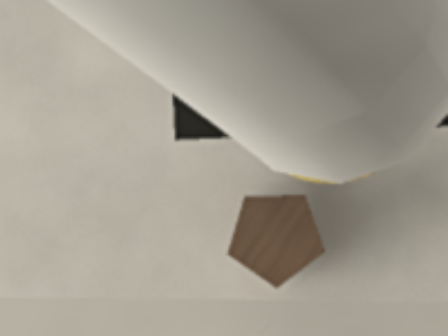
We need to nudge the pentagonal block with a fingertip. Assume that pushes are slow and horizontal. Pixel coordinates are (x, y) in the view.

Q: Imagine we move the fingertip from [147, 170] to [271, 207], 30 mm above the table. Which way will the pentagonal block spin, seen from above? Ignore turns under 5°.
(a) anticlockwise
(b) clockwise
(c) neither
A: b
